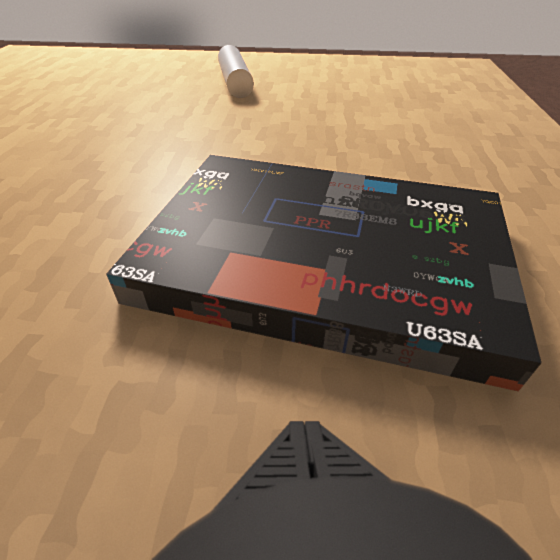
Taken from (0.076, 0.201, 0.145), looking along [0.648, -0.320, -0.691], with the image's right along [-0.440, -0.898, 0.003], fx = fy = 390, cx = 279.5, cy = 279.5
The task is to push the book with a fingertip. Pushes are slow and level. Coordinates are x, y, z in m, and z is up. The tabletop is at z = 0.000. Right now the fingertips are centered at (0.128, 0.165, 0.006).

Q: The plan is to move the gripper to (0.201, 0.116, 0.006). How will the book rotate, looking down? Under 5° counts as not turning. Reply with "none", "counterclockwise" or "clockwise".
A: none

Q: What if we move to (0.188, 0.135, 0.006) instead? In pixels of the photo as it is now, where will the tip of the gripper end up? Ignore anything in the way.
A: (300, 302)
